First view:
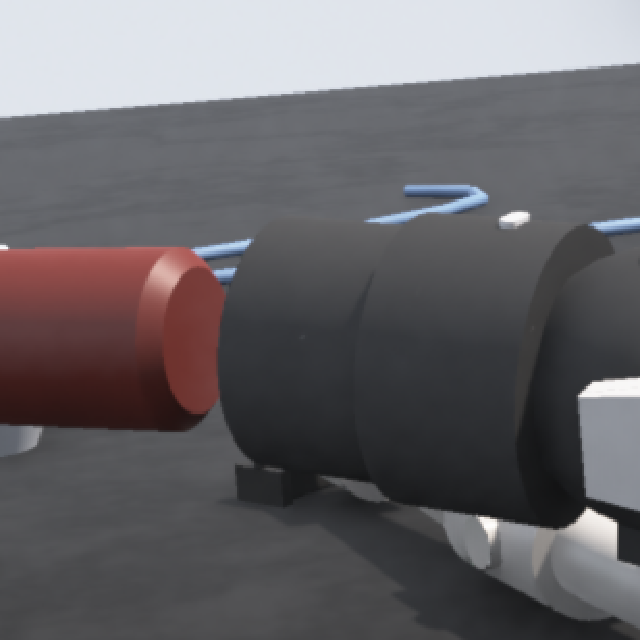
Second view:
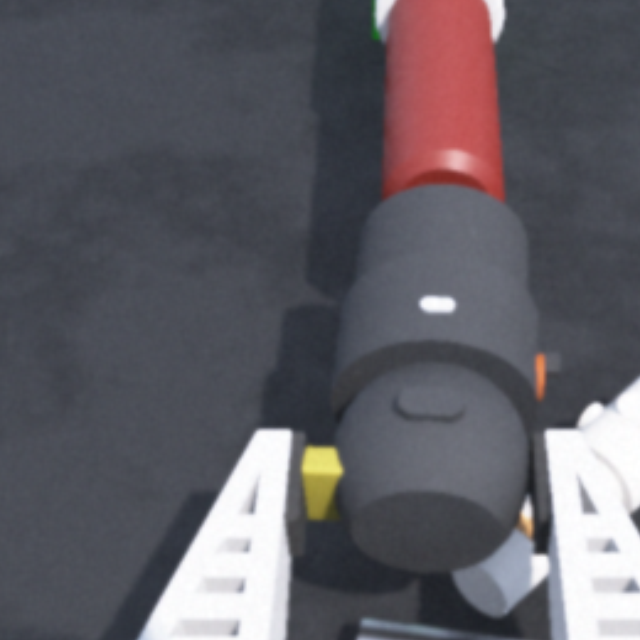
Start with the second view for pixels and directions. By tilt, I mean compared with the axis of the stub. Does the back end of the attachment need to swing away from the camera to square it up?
No
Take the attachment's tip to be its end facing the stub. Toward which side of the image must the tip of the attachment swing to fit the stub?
Left
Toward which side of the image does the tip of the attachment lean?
Right
